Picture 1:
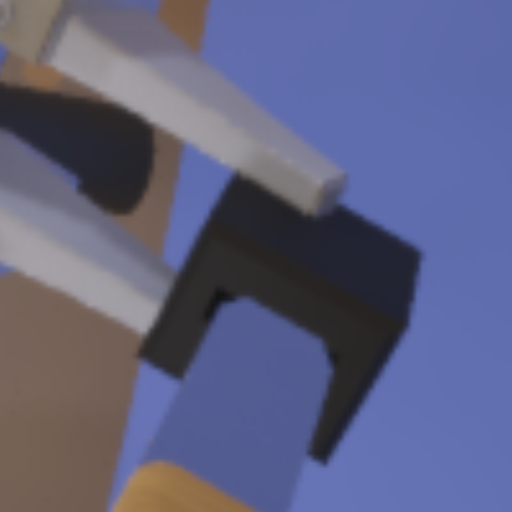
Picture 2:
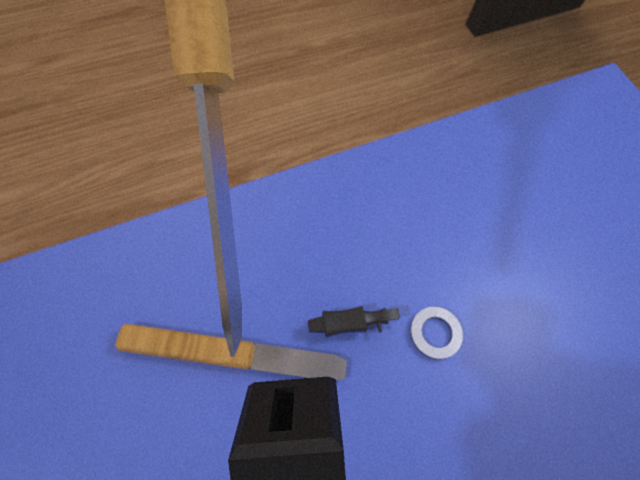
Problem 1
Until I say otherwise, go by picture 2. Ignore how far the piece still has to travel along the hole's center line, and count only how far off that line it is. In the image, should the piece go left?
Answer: No

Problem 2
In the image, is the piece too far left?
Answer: Yes

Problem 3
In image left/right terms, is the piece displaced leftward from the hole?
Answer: Yes
